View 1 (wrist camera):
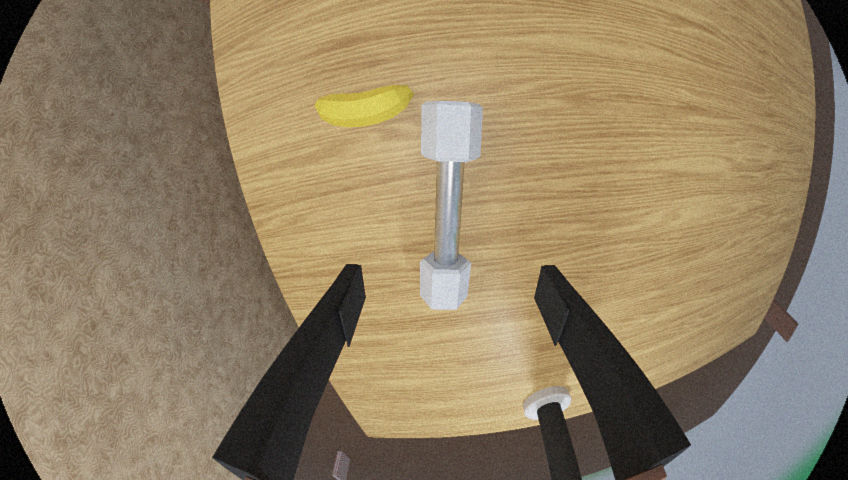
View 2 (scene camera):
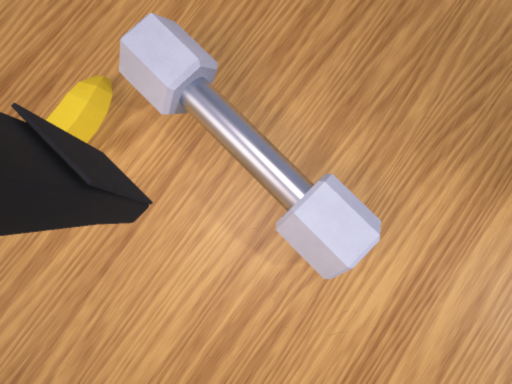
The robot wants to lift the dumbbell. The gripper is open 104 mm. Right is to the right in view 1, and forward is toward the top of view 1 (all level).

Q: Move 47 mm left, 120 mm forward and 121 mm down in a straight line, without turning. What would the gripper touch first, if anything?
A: The dumbbell
